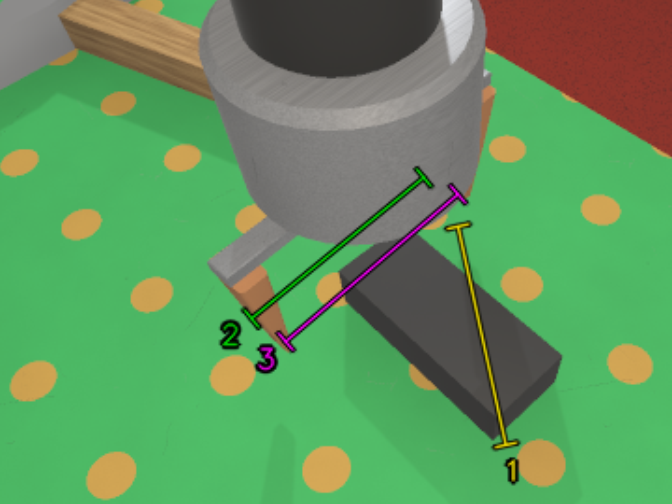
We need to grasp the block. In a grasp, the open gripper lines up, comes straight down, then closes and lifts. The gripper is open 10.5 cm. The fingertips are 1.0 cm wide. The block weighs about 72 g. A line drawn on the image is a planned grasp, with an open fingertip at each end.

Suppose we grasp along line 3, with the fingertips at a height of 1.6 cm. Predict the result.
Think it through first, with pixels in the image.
Open fingertips: (285, 341) and (457, 194)
Way in: clear.
The fingers overlap it by 0.8 cm from their tips.
Width at the pads: 3.7 cm
Once gripped, the pads press on it head-on.
Weight: about 72 g
Center of mass: (446, 326), 4.3 cm horizontally from the middle of where it's gripped
The pads can hold that.
Answer: It's held firmly, and lifts cleanly.
